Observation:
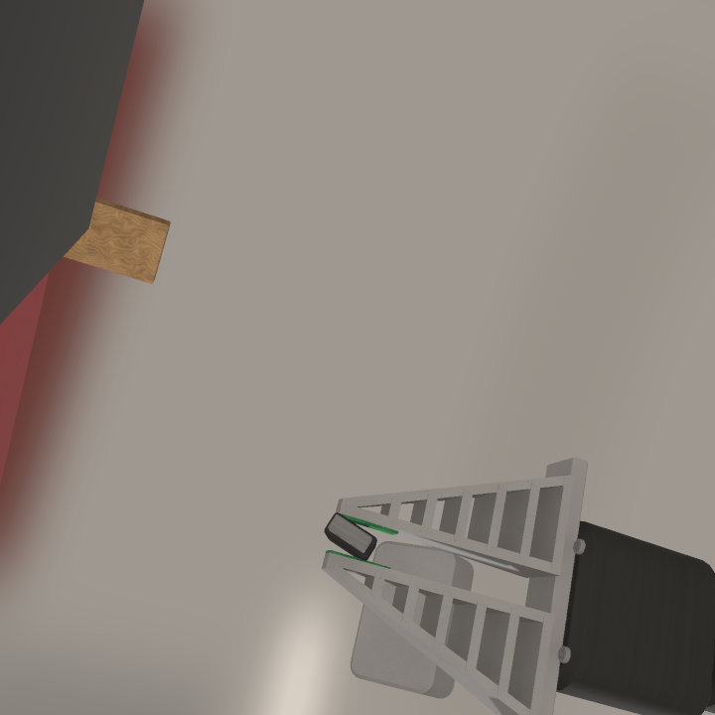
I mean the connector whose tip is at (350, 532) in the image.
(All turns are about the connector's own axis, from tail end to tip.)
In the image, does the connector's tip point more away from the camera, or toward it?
Toward
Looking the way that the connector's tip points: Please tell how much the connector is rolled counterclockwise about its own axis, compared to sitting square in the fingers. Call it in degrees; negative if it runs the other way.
20
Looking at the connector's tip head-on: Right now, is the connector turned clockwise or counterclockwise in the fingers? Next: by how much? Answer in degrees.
Clockwise, 20°
